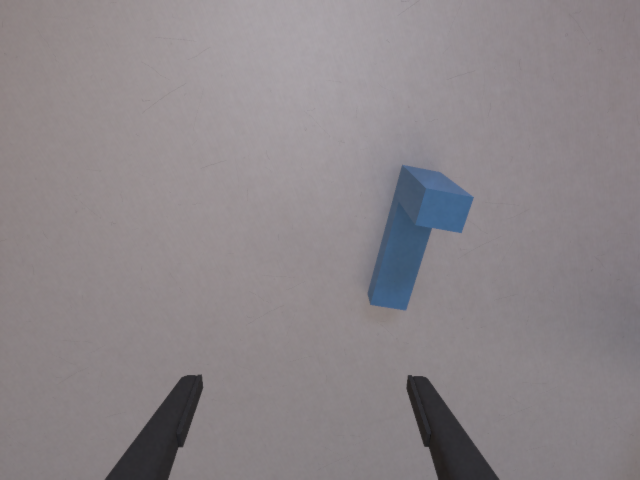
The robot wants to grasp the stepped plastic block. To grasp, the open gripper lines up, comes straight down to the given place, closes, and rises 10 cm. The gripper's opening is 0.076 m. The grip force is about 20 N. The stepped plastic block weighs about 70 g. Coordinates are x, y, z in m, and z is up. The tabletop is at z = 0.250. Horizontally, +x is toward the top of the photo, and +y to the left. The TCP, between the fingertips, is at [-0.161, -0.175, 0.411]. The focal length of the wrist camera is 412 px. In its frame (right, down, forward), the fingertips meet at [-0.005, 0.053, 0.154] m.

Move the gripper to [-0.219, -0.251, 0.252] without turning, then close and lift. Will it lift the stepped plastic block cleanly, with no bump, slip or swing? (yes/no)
no

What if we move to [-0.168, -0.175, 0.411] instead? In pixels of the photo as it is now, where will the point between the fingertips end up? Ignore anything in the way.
[305, 395]

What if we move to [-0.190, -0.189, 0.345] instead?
[332, 339]

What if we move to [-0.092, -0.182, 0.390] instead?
[323, 187]
